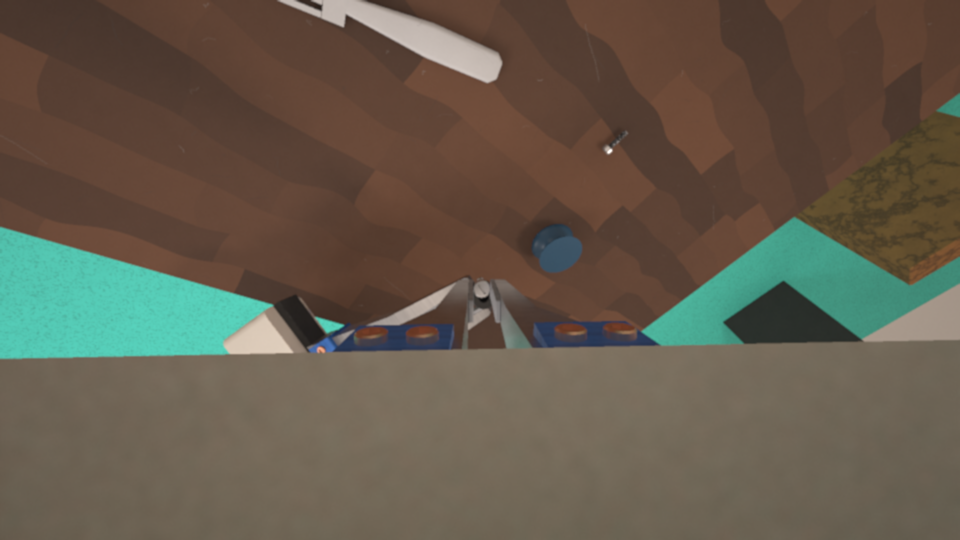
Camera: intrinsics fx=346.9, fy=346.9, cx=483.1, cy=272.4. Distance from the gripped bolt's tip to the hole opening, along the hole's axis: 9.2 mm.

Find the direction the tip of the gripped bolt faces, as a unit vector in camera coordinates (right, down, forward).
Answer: [-0.03, -0.16, 0.99]
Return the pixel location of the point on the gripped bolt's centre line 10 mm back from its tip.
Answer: (481, 285)
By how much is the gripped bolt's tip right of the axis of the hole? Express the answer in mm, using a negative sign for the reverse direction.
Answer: -1.7
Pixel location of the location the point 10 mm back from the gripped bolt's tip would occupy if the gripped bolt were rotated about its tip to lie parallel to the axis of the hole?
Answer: (481, 284)
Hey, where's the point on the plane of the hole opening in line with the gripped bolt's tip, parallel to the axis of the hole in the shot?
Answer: (480, 278)
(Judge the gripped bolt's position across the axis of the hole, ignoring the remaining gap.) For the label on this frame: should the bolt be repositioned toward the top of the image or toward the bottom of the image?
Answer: Bottom
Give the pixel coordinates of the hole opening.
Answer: (483, 297)
